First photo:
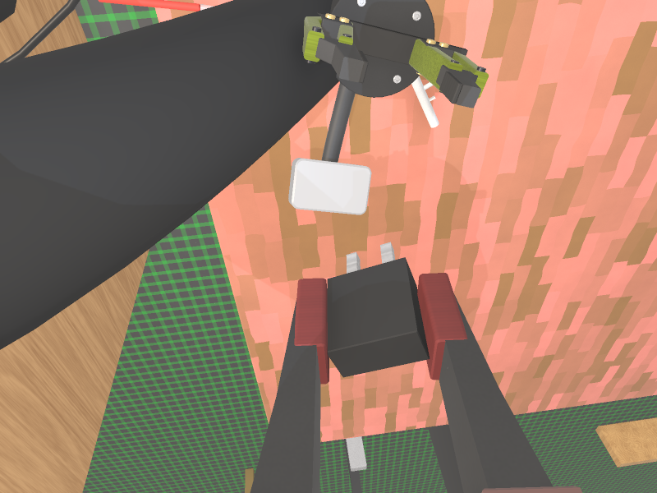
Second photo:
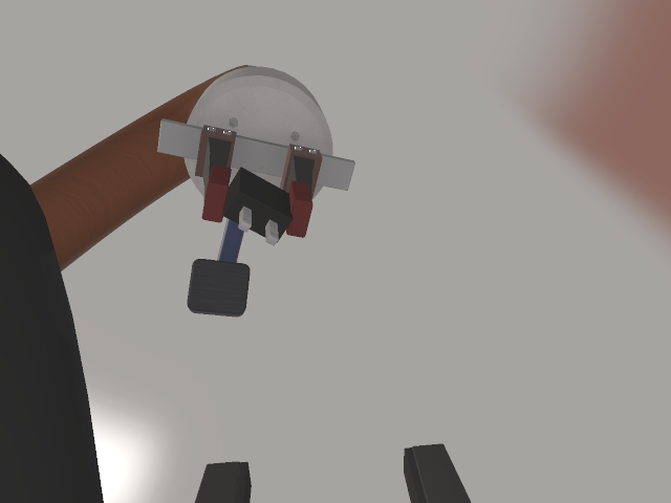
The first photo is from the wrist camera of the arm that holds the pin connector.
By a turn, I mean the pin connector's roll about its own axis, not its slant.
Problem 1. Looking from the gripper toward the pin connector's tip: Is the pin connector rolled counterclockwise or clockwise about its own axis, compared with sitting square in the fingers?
counterclockwise

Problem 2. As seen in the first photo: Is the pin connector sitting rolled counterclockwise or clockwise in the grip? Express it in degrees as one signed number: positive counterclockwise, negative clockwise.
+19
